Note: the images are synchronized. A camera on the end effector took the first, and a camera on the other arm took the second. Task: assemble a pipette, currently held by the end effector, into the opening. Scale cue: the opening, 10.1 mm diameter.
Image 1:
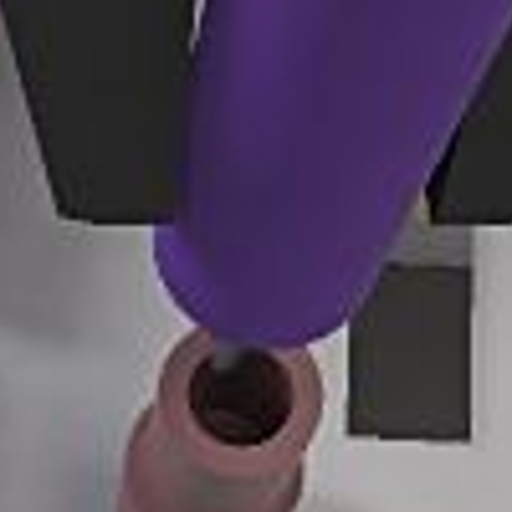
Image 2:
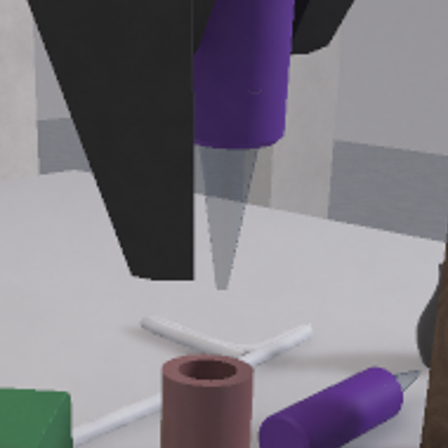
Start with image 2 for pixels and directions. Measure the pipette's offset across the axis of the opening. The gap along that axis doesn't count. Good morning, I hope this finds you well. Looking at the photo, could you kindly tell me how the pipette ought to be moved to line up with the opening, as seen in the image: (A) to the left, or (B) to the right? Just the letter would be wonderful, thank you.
A

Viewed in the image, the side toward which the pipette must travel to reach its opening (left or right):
Left

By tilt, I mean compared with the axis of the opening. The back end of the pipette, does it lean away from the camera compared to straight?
No

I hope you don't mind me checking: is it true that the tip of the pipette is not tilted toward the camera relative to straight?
Yes

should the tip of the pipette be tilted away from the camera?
no

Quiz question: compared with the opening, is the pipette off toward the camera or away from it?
Away from it

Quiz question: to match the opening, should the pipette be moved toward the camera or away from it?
Toward it
